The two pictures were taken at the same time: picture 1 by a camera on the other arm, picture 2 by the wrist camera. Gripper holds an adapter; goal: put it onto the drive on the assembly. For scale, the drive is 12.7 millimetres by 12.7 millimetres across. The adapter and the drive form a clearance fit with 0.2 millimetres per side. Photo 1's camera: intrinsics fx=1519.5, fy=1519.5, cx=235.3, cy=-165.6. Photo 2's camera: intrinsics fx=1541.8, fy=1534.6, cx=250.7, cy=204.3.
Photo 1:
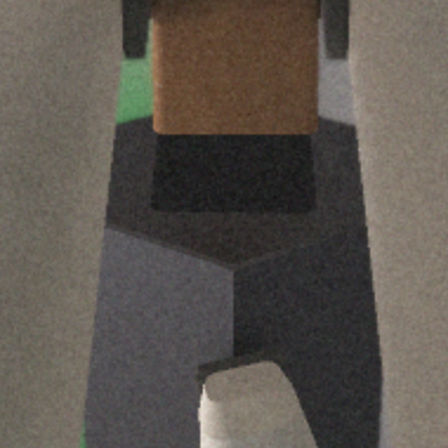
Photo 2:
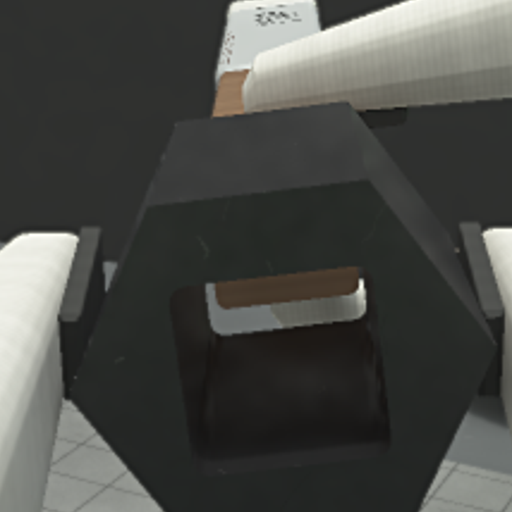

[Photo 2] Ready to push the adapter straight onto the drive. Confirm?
Yes. It's lined up and straight, so guide it straight on.
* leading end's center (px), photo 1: (233, 169)
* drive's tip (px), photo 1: (235, 95)
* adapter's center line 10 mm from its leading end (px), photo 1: (233, 275)
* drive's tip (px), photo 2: (280, 233)
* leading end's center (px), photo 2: (280, 252)
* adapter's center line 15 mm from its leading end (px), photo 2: (280, 307)
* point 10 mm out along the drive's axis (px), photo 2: (280, 265)
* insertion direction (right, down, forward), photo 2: [0.01, -0.24, 0.97]
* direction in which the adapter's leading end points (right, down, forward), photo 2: [0.02, -0.24, 0.97]
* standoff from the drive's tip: 6.7 mm
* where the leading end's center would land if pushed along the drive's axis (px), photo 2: (279, 231)
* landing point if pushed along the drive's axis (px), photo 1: (233, 95)
